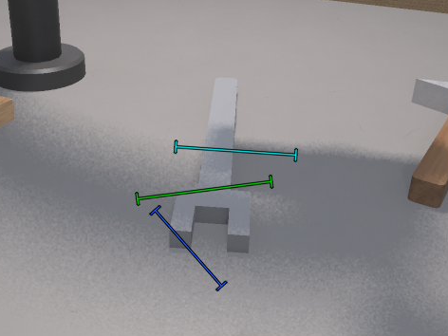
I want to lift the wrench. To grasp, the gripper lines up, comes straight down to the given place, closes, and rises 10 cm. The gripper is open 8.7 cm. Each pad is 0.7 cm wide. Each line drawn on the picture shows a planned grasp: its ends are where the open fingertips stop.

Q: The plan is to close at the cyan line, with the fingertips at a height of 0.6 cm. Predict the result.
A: It's held firmly, and lifts cleanly.
